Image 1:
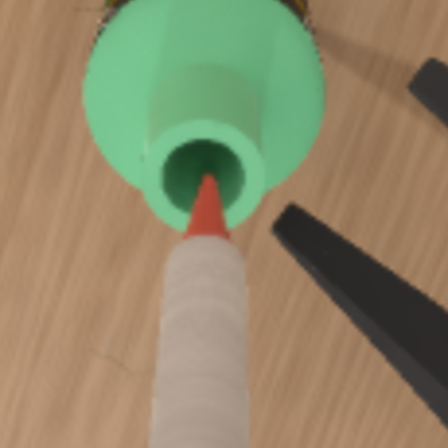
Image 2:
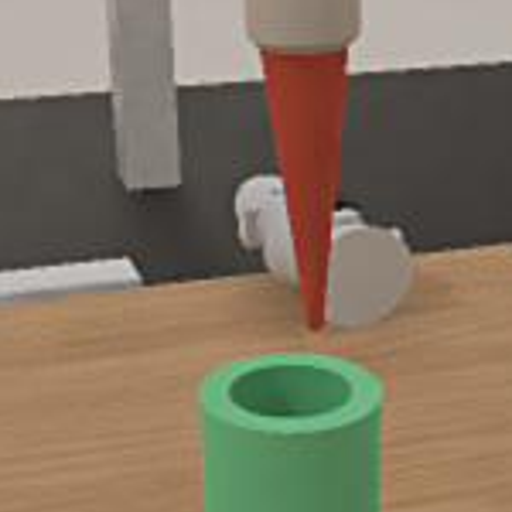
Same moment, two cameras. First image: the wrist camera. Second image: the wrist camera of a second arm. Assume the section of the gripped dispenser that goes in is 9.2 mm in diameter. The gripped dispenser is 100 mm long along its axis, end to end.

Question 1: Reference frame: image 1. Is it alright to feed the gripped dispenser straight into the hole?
Not yet. Tilt the gripped dispenser's tail end 2° nearer to the camera, pivoting on its tip. Shift the gripped dispenser 2.8 mm further from the camera. Then guide it straight in.
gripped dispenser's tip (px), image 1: x=209, y=180
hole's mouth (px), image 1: x=203, y=178
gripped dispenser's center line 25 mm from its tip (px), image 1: x=206, y=248
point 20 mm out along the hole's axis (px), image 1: x=202, y=225
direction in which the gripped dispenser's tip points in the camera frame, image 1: [0.01, -0.34, 0.94]
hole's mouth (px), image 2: x=290, y=390
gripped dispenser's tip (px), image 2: x=315, y=327
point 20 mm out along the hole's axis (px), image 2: x=288, y=223
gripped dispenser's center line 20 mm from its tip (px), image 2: x=308, y=152
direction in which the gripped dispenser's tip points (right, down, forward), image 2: [0.03, 0.85, 0.53]
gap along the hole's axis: 7.6 mm
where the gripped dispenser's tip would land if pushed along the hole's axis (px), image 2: x=315, y=387
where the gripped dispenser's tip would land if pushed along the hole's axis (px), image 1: x=209, y=163
